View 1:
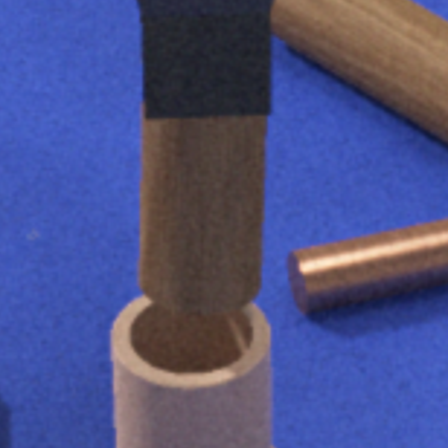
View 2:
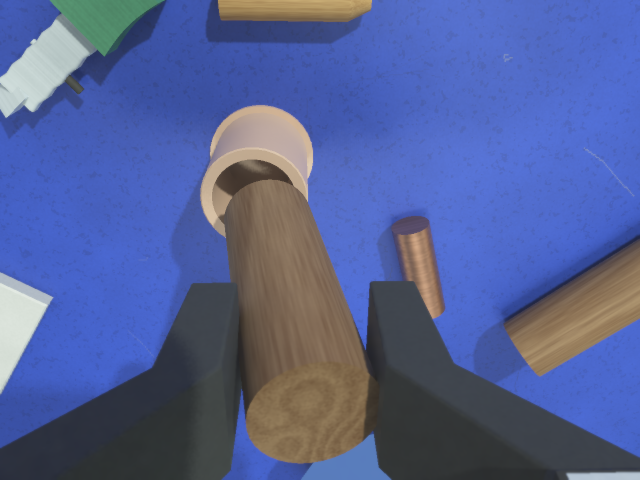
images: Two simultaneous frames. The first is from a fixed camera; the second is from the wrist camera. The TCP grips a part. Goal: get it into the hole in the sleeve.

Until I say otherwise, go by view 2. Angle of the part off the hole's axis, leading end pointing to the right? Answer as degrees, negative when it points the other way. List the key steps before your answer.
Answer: Leading end at (268, 219)
50 mm back along its center line: (298, 344)
If it were straight, that would be at (254, 336)
The difference has a component of 45.3 px to the right
At about 5.38 px/mm, that's 45.3 / 5.38 = 8.4 mm
Its rear end leans asin(8.4 / 50) = 10° that way, so its leading end points to the left
=> -10
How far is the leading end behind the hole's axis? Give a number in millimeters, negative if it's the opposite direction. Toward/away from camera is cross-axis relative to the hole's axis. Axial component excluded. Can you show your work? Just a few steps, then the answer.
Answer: View 2: leading end at (268, 219), hole at (254, 199)
View 1: leading end at (200, 283), hole at (191, 333)
Let g be the gap along the axis, d the offset away from view 2's camera, and s the offset to the right in view 2
s ≈ 4.4 mm
In view 2 it looks 4.5 mm out along the axis: 0.4 g + 0.91 d - 0.03 s = 4.5
In view 1 it looks 9.1 mm out along the axis: 0.76 g - 0.1 d + 0.64 s = 9.1
Solving: g = 8.4 mm, d = 1.4 mm
=> 1.4
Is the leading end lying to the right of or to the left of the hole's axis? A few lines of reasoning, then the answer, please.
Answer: Leading end at (268, 219), hole at (254, 199)
Gap along the axis ≈ 8.5 mm
Pushed straight in, it lands at (269, 206)
Its miss has a component of 16.1 px to the right
Scale that way ≈ 3.69 px/mm
Offset = 16.1 / 3.69 = 4.4 mm
=> Right
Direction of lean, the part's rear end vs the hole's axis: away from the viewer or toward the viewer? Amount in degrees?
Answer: Away, 1°
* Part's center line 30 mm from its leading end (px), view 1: (203, 137)
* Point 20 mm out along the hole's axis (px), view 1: (188, 248)
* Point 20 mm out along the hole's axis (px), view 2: (248, 232)
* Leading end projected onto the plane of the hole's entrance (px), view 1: (201, 318)
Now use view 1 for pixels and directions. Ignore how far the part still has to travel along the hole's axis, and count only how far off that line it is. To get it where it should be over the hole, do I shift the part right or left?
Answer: left
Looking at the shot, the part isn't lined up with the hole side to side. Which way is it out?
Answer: Right
